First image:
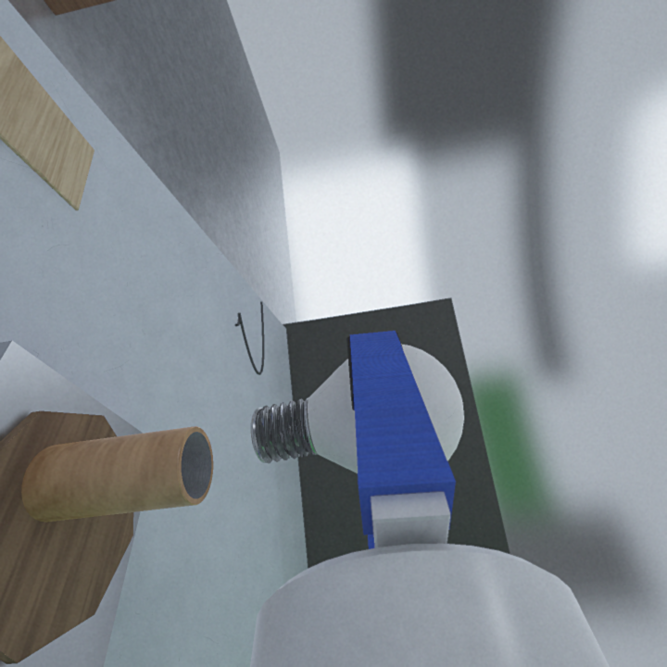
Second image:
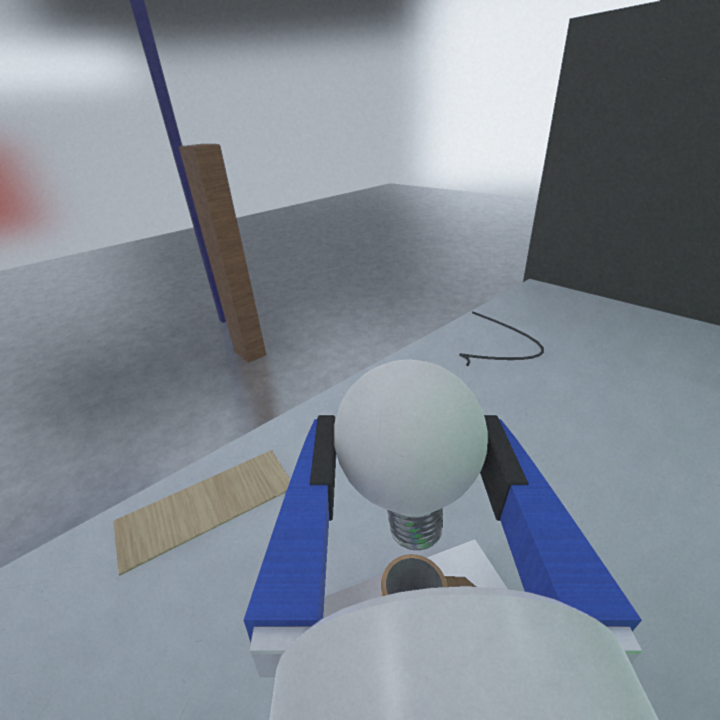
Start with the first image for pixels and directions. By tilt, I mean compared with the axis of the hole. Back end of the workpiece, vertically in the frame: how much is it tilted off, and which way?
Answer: 3°, up
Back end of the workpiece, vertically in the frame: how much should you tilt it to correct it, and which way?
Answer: 3°, down
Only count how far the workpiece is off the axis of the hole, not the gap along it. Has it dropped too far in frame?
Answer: No
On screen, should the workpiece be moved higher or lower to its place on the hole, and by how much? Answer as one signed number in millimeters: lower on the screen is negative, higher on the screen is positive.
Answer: -9 mm
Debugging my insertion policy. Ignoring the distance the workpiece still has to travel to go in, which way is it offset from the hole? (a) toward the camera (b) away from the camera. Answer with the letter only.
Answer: b
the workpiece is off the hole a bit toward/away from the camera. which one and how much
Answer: away, 11 mm
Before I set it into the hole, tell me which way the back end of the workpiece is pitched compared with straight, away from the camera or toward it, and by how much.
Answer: Toward the camera by 3°
